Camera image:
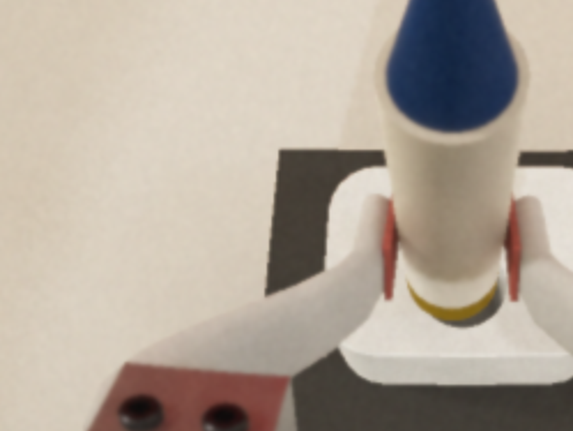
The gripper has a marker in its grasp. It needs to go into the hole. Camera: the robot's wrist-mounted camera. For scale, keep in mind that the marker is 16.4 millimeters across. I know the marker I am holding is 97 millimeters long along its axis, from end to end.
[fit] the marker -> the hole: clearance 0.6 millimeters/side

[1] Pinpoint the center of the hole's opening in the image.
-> (462, 285)
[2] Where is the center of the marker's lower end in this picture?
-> (452, 278)
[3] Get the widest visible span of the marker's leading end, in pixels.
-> 79
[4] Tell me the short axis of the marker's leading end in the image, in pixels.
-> 74
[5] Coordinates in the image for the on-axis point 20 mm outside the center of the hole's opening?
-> (463, 252)
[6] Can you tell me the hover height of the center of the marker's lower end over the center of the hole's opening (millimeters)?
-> 13
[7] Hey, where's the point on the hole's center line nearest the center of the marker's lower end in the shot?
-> (463, 265)
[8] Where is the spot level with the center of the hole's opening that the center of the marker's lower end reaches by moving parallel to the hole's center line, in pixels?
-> (451, 297)
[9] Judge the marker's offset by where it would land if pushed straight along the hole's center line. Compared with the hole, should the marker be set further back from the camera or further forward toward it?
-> Further back
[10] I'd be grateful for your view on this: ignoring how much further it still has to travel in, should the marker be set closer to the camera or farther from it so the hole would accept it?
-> farther
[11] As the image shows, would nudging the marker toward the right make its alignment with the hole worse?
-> No
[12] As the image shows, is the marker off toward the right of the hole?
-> No
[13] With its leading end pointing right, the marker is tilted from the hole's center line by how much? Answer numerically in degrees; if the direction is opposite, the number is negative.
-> 0
